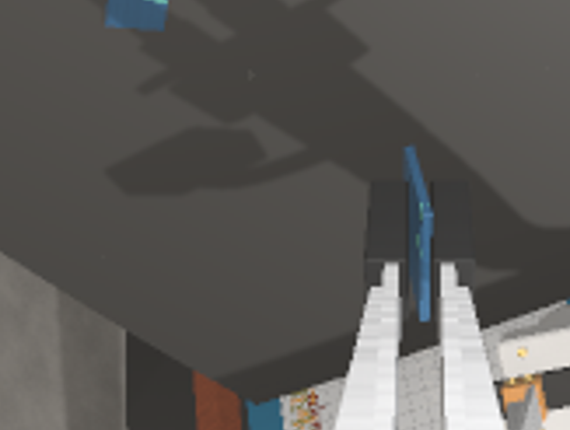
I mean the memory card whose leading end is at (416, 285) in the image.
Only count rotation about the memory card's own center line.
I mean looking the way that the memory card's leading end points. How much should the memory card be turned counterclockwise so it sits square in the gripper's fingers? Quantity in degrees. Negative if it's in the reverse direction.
-9
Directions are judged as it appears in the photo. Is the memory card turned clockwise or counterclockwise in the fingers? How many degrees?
Counterclockwise, 9°
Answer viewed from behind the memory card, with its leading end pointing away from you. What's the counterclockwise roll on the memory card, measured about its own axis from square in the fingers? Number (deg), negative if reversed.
9
